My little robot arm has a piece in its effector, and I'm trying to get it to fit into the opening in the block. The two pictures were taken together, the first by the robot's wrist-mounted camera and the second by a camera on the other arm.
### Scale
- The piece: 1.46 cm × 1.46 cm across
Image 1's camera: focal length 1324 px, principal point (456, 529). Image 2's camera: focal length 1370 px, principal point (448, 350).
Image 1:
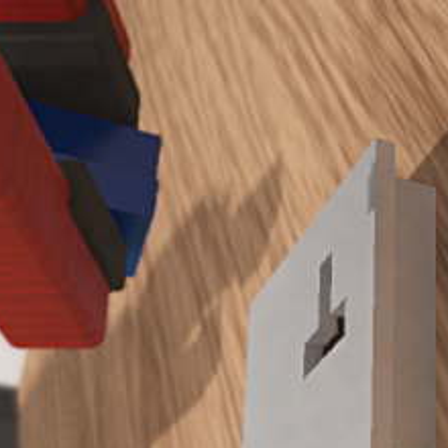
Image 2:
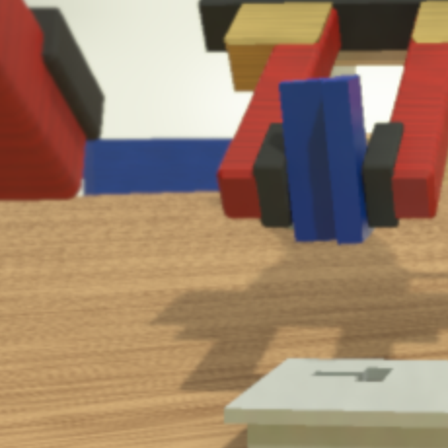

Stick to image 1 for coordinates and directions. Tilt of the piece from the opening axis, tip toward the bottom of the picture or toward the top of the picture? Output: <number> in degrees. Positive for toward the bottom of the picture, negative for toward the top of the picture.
0

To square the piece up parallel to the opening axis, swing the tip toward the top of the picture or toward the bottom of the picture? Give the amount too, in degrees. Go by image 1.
0 degrees

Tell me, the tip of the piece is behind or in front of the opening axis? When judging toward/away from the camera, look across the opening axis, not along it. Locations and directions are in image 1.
in front

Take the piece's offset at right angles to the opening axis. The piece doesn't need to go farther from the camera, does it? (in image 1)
Yes, it does.

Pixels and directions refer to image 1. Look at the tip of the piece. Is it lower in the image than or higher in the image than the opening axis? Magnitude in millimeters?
higher, 8.4 mm

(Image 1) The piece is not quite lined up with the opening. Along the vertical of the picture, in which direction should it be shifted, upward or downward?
Downward

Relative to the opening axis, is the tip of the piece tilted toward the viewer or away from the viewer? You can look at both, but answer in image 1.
toward

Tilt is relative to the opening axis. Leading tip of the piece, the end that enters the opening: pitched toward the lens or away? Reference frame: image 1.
Toward the lens
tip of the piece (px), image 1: (152, 197)
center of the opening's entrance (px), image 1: (324, 307)
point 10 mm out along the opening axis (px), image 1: (252, 291)
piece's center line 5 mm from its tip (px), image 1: (109, 186)
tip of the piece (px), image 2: (333, 239)
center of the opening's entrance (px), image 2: (350, 374)
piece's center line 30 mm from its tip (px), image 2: (318, 86)
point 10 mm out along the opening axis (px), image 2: (349, 323)
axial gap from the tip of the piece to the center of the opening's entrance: 25.6 mm
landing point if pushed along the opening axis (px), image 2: (335, 365)
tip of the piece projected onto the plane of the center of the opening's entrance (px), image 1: (350, 246)

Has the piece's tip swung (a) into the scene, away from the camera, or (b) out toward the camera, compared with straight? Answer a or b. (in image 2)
a
